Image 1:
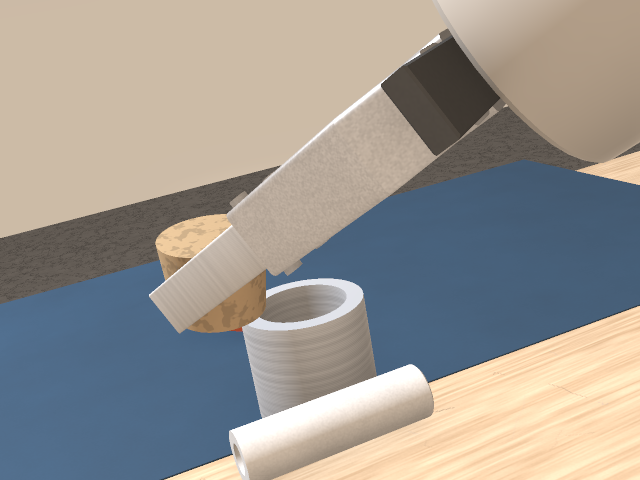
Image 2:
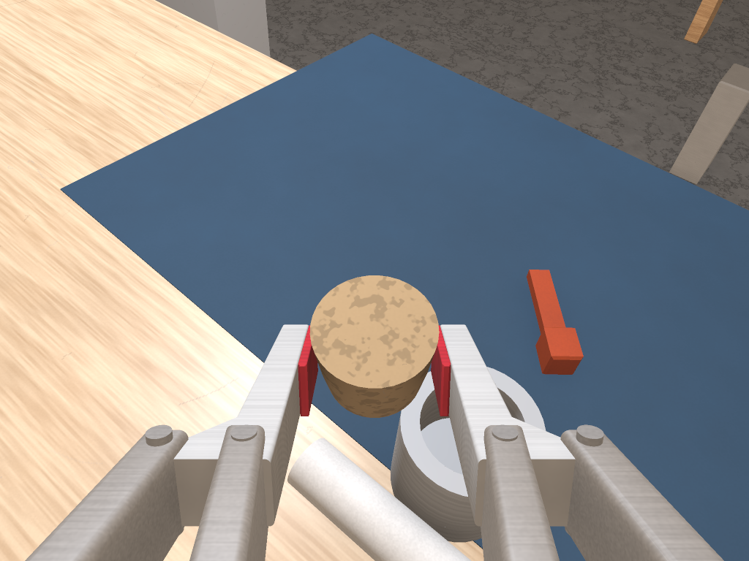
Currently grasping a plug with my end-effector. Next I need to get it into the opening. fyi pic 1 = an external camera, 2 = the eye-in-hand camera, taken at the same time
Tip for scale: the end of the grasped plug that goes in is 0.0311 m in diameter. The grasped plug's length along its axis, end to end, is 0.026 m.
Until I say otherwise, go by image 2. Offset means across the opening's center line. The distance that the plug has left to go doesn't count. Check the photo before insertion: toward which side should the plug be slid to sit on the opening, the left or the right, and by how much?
The right, 31.6 mm

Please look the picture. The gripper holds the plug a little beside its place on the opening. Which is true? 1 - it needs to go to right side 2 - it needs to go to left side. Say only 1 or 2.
1

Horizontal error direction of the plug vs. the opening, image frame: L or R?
L

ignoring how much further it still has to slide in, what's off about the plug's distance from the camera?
it's too far

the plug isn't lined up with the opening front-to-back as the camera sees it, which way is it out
back, away from the camera

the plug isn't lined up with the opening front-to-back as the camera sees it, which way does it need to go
forward, toward the camera

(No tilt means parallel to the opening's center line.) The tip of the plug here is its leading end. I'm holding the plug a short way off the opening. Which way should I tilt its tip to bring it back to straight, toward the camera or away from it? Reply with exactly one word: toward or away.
toward
